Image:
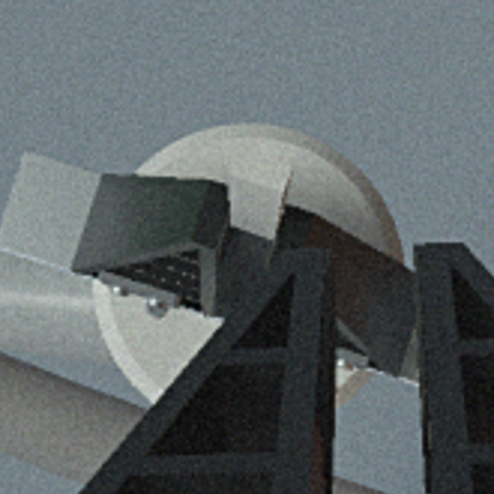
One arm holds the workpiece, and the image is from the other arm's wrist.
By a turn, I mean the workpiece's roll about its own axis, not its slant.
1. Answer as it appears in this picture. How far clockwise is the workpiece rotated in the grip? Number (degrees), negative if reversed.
2
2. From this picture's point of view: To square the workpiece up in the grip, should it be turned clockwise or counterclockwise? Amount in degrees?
2° counterclockwise
